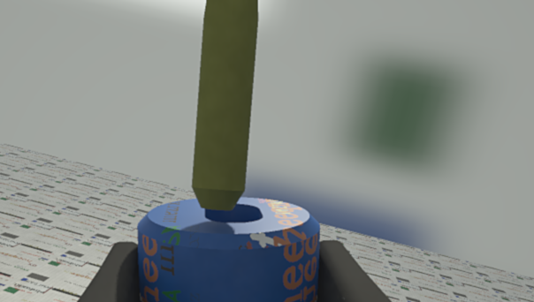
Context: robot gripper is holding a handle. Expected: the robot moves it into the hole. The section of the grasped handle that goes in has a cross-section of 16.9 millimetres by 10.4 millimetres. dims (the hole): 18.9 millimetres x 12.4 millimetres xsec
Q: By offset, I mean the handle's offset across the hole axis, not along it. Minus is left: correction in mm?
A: 3.5 mm
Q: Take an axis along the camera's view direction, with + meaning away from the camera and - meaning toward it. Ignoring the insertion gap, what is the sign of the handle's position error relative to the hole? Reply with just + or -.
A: -
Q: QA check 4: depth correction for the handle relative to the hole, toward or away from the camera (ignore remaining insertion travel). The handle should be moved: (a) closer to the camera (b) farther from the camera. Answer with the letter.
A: b
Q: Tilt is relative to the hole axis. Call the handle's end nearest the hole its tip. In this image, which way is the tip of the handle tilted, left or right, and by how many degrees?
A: Left, 4.2 degrees
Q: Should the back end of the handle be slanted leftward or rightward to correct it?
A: It should be slanted leftward.
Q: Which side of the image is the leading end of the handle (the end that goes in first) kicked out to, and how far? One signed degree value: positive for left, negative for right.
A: 4.2°
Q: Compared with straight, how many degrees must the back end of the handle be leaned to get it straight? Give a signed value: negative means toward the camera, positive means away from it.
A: -8.7°
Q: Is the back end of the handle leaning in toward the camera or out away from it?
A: away
